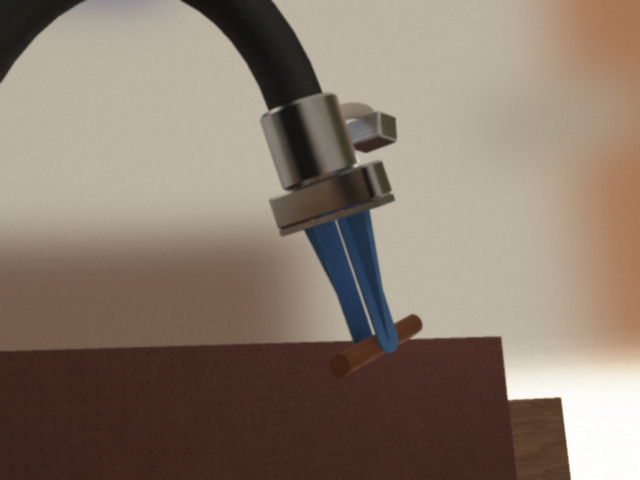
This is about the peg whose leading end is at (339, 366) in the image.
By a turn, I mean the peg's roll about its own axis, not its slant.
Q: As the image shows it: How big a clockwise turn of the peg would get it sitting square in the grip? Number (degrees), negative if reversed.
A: 22
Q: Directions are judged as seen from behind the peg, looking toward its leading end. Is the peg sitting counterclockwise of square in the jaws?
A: no
